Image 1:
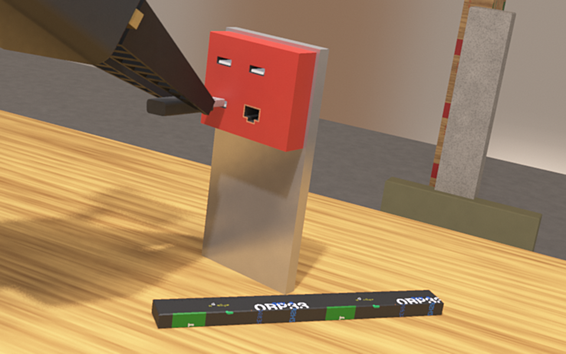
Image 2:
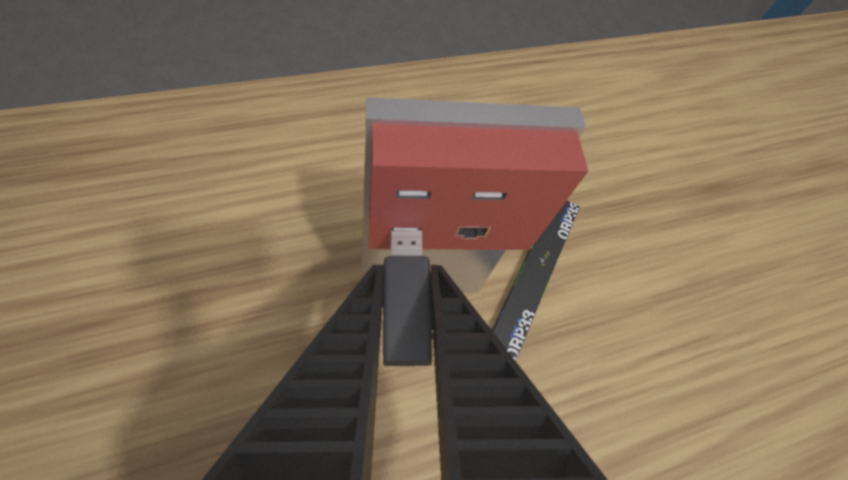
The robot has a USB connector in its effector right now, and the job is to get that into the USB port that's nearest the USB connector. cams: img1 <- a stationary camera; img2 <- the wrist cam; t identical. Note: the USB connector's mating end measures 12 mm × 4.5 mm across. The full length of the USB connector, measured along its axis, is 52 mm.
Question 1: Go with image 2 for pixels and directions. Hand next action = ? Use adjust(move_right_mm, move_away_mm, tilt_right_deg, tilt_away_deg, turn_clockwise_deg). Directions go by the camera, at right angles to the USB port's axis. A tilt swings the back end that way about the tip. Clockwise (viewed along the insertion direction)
adjust(-0.1, 1.1, 2, 0, 6)
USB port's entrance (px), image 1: (219, 102)
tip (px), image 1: (218, 101)
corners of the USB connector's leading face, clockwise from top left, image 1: (211, 96), (224, 99), (224, 106), (211, 103)
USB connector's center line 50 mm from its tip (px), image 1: (157, 107)
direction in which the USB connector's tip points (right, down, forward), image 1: [0.65, -0.14, 0.74]
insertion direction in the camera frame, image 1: [0.63, -0.15, 0.77]
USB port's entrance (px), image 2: (406, 231)
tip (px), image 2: (406, 232)
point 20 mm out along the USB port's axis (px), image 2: (408, 277)
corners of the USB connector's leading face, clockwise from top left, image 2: (391, 230), (421, 230), (421, 235), (391, 235)
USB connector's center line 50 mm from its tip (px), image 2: (407, 359)
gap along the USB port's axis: 1 mm
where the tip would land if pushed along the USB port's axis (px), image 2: (406, 229)
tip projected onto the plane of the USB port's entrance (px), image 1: (219, 101)
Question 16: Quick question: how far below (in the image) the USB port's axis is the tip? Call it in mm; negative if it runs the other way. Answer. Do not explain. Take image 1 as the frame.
-1
